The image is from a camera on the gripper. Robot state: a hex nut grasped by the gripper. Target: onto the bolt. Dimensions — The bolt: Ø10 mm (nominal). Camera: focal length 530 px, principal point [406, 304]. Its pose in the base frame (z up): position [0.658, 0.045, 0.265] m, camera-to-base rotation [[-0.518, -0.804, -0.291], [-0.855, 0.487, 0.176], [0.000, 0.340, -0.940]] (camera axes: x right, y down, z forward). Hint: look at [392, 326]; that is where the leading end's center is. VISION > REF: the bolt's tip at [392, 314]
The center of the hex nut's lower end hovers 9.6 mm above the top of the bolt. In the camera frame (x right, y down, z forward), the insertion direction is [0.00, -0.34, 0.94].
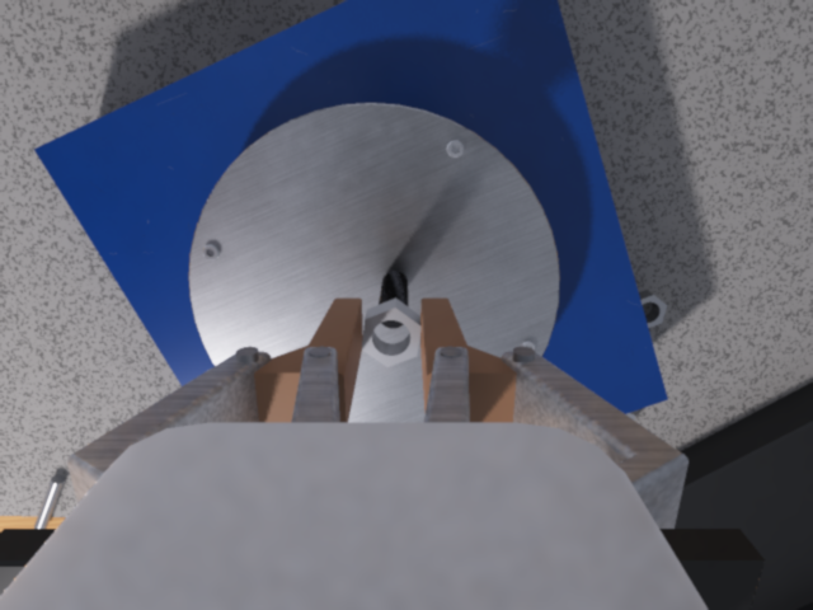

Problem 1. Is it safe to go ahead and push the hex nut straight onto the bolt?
Yes. It's lined up and straight, so guide it straight on.

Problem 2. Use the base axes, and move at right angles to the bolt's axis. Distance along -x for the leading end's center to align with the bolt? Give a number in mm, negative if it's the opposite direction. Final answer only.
-0.1

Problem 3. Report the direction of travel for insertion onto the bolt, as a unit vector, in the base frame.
[0.00, 0.00, -1.00]

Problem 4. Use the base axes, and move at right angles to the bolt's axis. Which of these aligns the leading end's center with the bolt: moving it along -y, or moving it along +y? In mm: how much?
0.1 mm -y

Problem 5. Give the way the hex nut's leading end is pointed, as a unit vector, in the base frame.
[0.00, 0.00, -1.00]
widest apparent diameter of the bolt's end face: 30 px
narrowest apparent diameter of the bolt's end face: 28 px
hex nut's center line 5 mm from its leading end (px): [391, 333]
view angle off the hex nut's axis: 22°
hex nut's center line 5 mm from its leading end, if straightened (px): [391, 333]
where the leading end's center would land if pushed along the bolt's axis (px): [392, 315]
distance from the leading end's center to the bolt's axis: 0.1 mm
